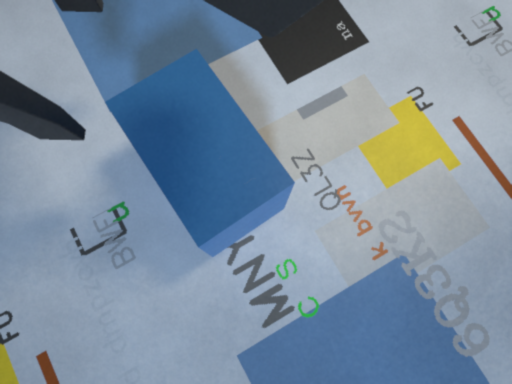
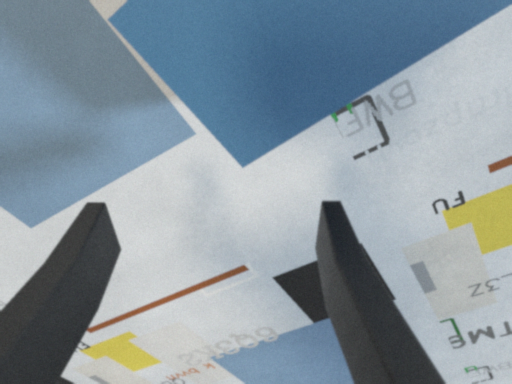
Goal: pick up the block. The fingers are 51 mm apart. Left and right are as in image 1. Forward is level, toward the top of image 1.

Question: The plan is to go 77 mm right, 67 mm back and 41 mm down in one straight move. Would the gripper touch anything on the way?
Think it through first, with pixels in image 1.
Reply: Path of the gripper's tip: (73, 67) to (267, 250)
Height above the table: 70 mm to 29 mm
After 43 mm, a finger hits the block at (180, 89).
Answer: Yes
